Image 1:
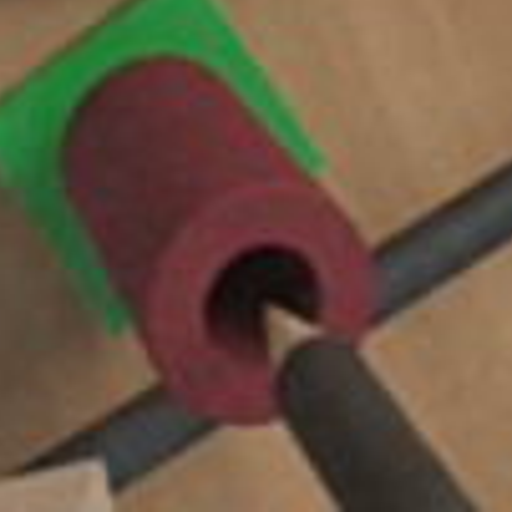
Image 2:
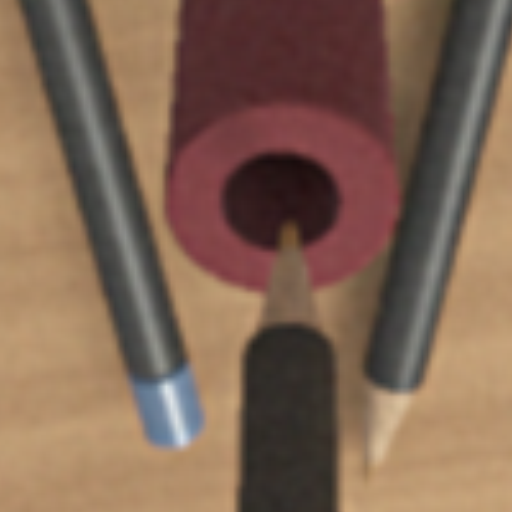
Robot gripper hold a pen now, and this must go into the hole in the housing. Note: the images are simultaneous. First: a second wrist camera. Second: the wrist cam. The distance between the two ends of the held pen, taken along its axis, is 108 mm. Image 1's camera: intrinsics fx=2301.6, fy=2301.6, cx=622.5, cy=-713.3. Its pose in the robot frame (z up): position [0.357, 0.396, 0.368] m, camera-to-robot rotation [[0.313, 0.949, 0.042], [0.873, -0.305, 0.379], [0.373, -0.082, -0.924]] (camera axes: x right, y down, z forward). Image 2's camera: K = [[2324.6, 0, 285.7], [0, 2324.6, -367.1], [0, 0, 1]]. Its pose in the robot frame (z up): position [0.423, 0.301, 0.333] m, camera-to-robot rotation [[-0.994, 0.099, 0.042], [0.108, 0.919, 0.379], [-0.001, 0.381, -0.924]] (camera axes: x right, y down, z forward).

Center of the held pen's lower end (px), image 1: (269, 311)
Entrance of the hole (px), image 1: (263, 305)
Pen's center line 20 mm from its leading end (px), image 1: (332, 402)
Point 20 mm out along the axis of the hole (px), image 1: (324, 393)
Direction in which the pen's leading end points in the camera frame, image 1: [-0.37, 0.08, 0.93]
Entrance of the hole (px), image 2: (280, 201)
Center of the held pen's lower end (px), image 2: (289, 226)
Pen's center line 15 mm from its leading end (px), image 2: (289, 350)
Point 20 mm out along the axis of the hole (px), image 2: (279, 366)
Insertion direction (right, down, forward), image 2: [0.00, -0.38, 0.92]
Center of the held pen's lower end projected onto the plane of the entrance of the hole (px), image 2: (289, 200)
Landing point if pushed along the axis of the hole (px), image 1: (259, 297)

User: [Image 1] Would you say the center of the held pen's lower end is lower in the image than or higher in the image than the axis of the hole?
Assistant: Higher

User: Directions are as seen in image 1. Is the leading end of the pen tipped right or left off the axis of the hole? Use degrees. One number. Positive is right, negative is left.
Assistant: 0
